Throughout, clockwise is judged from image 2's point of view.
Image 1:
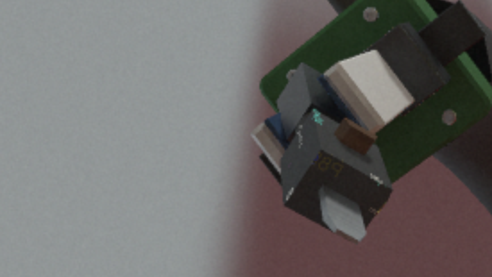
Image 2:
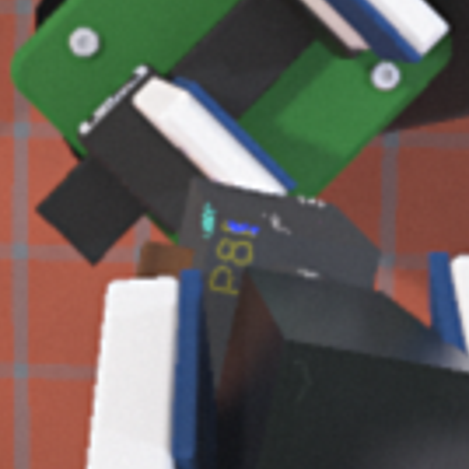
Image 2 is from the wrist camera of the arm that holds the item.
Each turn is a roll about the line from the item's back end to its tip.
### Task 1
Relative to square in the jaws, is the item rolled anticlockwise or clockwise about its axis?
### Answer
Clockwise
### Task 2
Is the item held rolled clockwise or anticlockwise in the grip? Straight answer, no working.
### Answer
Clockwise
